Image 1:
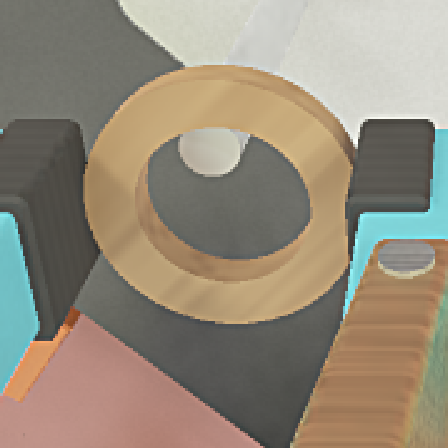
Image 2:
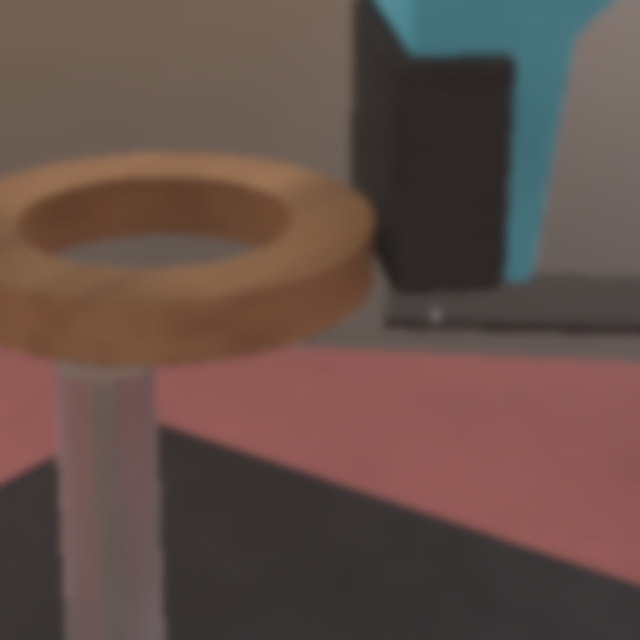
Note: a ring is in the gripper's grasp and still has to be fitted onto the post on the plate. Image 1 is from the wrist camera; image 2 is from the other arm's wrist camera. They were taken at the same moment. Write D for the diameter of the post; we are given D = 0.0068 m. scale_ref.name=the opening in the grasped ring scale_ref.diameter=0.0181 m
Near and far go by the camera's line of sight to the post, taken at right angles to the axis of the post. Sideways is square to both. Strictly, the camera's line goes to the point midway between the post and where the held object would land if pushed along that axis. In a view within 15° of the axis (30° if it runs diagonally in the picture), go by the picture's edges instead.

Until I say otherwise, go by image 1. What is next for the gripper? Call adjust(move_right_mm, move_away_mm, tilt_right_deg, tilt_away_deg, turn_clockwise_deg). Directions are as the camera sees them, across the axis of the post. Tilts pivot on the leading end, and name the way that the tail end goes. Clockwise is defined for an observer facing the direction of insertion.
adjust(-3.9, 0.3, 0, 0, 0)
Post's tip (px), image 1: (209, 148)
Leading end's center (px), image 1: (232, 187)
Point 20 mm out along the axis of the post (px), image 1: (161, 242)
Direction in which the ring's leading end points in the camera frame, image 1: [0.02, -0.39, 0.92]
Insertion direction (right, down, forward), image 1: [0.02, -0.39, 0.92]
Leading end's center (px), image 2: (156, 281)
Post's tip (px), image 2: (104, 361)
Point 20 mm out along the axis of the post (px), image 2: (92, 74)
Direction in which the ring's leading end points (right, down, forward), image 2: [0.02, 0.95, 0.33]
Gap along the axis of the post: 6.1 mm
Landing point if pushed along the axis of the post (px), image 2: (159, 367)
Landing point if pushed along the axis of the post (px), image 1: (243, 161)
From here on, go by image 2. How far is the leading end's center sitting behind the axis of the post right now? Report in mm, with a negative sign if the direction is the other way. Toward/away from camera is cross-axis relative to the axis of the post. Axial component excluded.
-1.4
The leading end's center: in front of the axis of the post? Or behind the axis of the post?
In front
